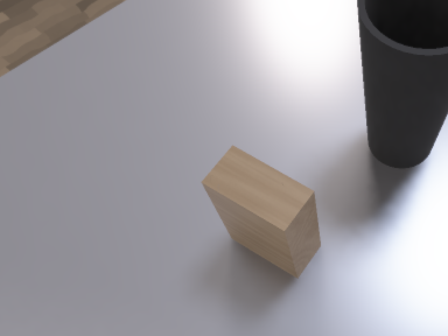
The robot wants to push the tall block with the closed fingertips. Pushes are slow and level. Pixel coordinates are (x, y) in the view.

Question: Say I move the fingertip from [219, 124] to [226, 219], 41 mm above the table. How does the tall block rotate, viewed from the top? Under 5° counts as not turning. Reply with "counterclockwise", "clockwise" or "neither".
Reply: counterclockwise
